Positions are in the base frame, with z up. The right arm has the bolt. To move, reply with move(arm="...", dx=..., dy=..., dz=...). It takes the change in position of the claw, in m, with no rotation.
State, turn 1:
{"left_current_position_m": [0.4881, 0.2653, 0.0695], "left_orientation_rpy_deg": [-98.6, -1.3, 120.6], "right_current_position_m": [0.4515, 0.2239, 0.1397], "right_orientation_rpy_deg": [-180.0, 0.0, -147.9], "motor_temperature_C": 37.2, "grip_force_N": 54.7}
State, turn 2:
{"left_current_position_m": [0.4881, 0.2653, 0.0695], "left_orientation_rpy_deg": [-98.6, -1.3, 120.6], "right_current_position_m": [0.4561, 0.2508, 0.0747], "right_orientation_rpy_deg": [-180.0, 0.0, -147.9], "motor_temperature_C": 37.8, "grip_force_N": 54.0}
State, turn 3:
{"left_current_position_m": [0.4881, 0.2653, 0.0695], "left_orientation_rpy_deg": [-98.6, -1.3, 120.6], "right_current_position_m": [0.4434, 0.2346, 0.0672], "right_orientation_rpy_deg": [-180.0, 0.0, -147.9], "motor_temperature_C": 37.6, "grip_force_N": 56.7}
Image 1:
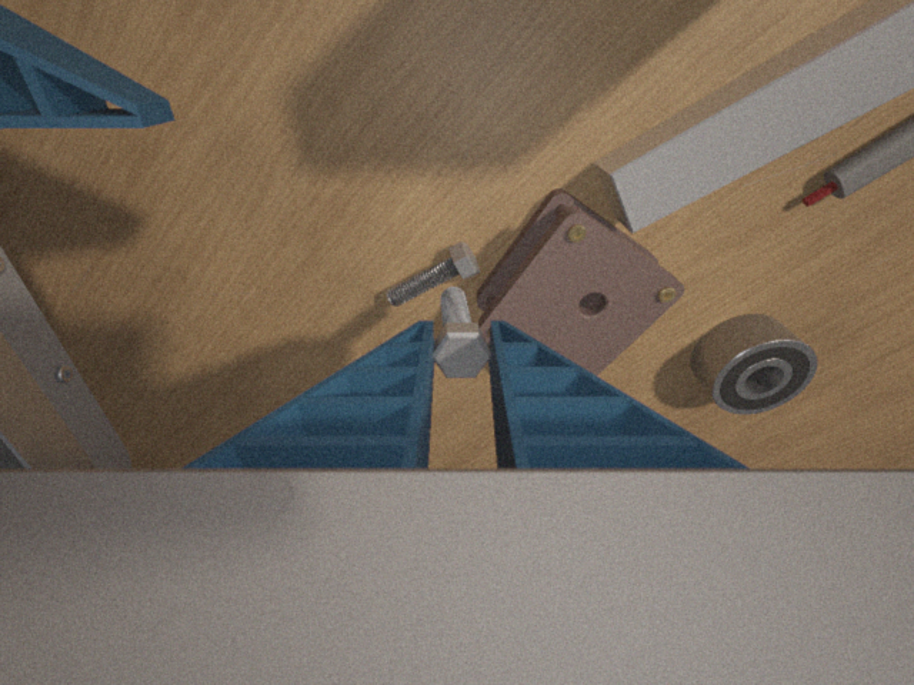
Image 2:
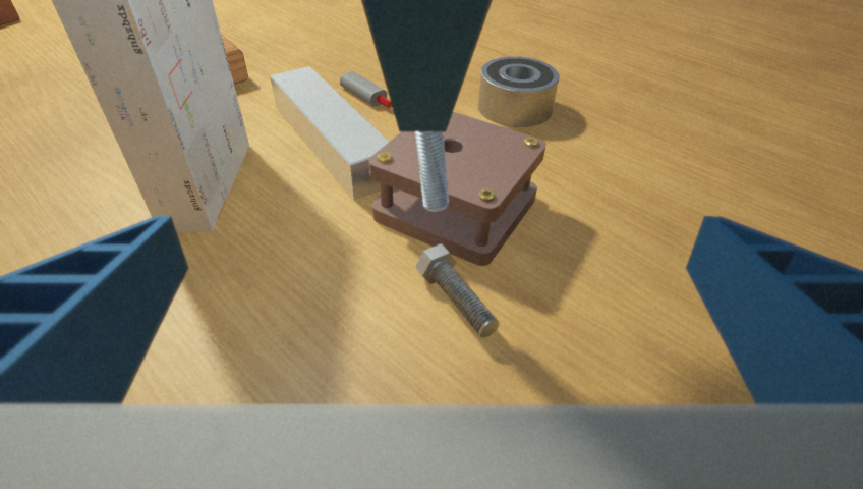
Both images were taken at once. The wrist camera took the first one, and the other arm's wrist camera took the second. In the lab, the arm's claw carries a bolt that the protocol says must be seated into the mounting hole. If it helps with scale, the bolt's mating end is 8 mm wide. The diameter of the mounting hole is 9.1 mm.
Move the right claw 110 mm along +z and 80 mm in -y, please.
move(arm="right", dx=0.0000, dy=-0.0800, dz=0.1100)
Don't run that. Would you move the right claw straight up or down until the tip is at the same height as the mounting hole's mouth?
move(arm="right", dx=0.0000, dy=0.0000, dz=-0.0089)
